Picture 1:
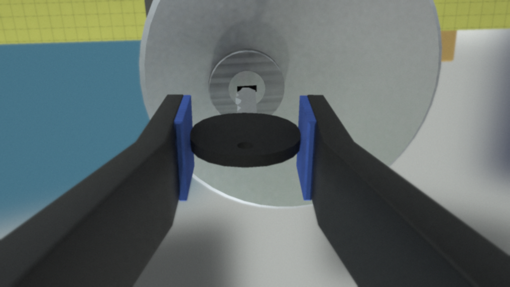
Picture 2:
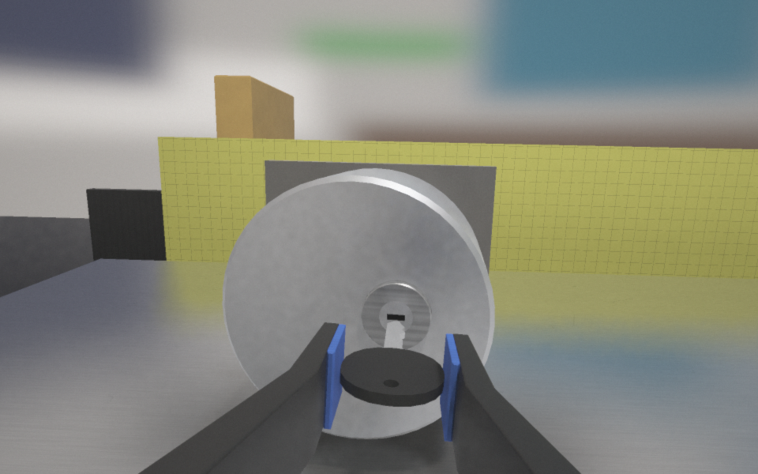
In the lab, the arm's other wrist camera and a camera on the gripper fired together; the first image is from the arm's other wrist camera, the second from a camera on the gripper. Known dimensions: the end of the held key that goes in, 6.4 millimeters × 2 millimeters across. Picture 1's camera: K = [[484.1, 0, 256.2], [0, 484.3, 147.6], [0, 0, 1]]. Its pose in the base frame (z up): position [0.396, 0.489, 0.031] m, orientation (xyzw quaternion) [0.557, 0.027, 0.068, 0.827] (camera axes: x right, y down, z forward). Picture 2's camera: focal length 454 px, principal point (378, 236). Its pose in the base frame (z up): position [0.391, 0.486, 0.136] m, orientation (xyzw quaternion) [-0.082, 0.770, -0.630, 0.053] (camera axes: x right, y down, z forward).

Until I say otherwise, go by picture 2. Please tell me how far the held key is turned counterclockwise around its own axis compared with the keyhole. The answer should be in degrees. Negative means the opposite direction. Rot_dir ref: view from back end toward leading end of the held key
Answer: -2
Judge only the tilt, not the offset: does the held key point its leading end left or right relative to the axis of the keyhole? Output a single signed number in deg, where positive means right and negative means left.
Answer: -4
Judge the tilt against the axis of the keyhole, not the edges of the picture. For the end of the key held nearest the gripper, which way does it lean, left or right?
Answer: right
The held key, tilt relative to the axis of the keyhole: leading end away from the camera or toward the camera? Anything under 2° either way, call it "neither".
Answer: away
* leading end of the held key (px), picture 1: (245, 90)
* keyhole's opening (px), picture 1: (246, 88)
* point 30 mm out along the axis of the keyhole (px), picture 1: (255, 117)
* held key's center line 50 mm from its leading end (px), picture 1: (245, 156)
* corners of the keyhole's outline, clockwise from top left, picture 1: (236, 86), (256, 85), (256, 91), (237, 92)
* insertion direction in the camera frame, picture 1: [-0.09, -0.37, 0.92]
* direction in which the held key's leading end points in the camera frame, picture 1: [-0.02, -0.41, 0.91]
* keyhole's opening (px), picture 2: (395, 317)
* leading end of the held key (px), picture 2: (396, 323)
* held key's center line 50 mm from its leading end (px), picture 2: (390, 394)
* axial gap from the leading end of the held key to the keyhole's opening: 4.4 mm
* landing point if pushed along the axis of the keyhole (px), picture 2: (397, 319)
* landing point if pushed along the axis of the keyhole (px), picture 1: (244, 87)
